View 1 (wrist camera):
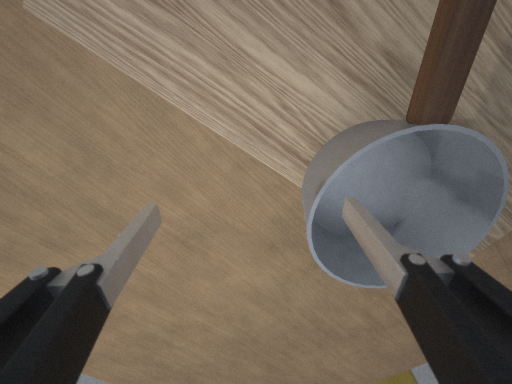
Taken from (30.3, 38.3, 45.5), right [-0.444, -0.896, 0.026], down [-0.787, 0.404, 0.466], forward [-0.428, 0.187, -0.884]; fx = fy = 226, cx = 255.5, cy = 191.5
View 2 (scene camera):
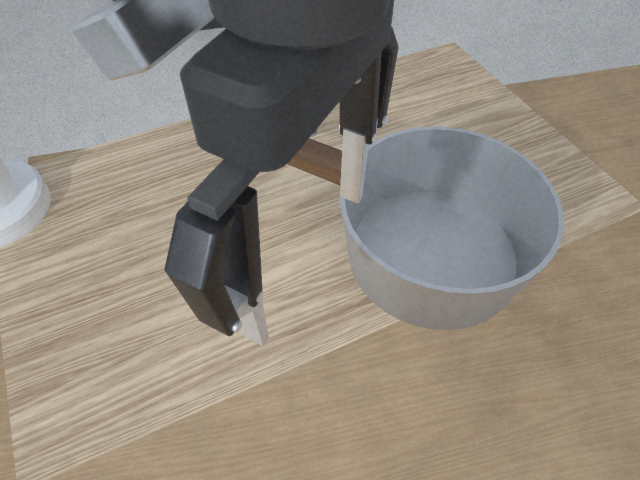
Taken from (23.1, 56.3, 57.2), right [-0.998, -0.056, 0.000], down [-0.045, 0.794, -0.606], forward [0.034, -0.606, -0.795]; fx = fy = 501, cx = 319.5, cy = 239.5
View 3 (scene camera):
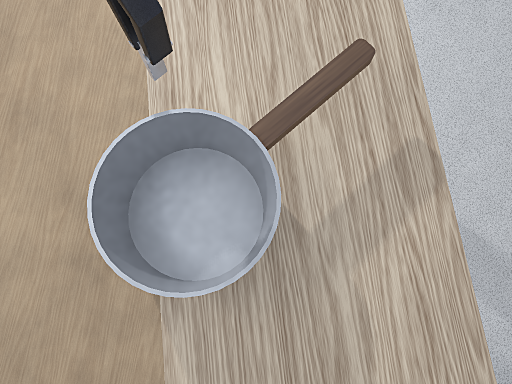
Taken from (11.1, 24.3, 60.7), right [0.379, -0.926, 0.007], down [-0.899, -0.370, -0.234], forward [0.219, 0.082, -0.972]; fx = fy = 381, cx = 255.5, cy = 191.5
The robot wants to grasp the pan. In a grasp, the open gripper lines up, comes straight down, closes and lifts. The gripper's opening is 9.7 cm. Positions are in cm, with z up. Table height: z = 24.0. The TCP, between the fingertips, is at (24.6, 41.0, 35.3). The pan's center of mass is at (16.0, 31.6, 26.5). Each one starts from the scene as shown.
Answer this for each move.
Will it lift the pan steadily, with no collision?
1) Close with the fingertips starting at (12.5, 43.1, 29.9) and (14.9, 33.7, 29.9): No
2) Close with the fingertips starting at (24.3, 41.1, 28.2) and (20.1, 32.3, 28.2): No
